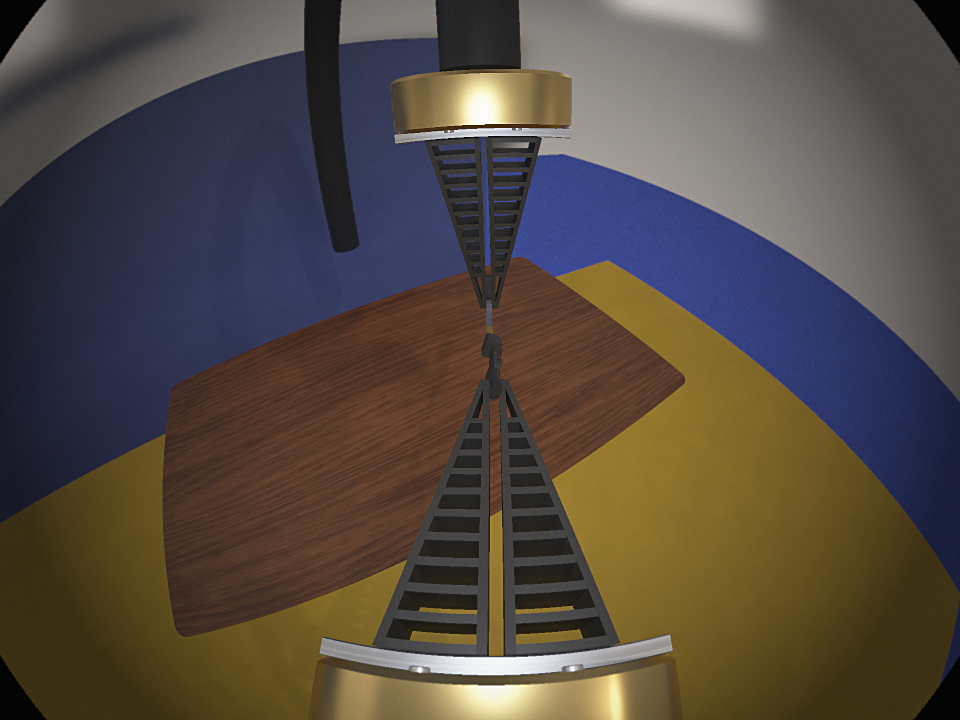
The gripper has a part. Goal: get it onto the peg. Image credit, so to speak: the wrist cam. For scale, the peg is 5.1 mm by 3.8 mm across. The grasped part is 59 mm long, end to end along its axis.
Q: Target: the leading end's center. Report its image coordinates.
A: [491, 342]
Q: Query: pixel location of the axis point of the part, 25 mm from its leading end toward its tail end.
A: [492, 359]
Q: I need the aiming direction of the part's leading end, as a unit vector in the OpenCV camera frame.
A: [0.00, -0.40, 0.92]
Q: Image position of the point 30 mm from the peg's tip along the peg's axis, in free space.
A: [490, 355]
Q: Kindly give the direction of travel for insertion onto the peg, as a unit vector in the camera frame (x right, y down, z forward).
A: [0.01, -0.54, 0.84]
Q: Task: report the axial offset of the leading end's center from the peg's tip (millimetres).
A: 15
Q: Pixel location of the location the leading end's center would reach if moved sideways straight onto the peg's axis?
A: [490, 341]
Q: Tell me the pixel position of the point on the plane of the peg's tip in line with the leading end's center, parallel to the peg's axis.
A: [491, 330]
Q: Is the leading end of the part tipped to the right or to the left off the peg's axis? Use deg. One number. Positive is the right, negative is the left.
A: -1
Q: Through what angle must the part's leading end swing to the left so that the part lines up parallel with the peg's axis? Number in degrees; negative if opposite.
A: -1
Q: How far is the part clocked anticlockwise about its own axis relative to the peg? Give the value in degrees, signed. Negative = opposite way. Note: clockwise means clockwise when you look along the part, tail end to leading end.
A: -22
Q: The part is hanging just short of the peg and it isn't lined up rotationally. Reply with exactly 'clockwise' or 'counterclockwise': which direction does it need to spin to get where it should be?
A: counterclockwise
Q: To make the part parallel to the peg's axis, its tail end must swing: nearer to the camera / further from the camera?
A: Further
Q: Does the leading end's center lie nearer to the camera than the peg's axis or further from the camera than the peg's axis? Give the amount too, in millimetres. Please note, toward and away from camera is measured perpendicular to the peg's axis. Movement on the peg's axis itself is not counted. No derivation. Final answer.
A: 1 mm further
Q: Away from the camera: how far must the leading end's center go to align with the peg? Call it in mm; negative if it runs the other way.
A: -1
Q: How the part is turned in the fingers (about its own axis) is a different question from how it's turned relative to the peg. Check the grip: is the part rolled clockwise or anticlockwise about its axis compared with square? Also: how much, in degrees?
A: 21° clockwise
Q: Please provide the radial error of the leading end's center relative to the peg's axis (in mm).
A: 1
